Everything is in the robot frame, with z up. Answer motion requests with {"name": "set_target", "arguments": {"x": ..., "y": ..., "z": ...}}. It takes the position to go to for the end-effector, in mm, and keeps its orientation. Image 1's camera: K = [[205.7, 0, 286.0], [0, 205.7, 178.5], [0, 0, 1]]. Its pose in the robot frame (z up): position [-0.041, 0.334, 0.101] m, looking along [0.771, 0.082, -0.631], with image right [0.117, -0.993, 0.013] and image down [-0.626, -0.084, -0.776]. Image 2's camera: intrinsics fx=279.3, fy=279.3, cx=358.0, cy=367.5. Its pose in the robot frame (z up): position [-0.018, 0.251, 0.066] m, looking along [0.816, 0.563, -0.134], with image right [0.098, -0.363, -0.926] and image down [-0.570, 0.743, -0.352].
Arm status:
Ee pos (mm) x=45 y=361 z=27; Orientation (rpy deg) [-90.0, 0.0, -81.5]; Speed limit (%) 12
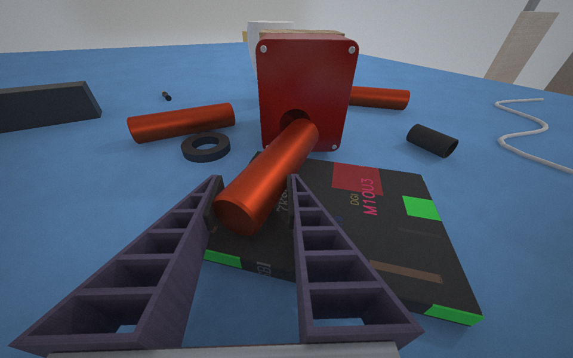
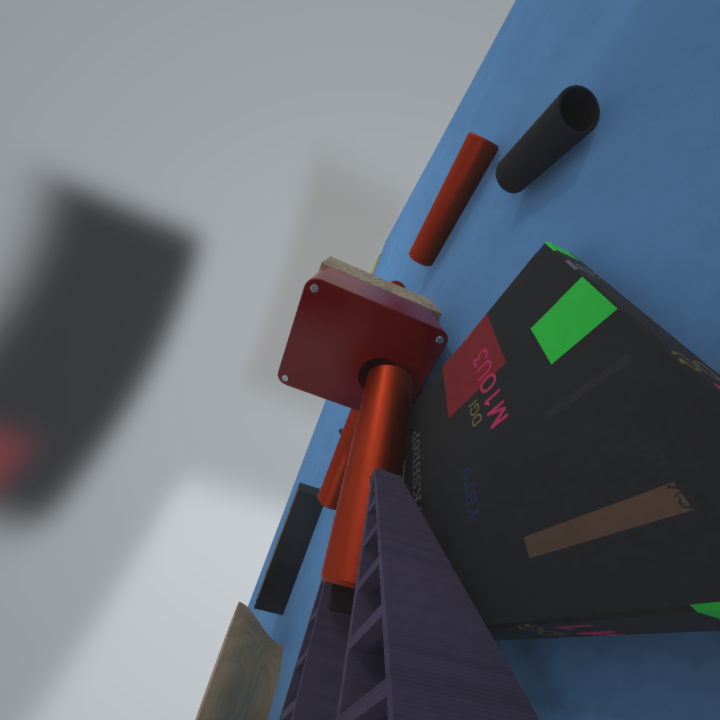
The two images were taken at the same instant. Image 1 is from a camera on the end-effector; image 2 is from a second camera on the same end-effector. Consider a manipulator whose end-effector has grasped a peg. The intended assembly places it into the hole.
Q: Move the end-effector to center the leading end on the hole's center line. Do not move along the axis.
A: {"name": "set_target", "arguments": {"x": 44, "y": 367, "z": 30}}
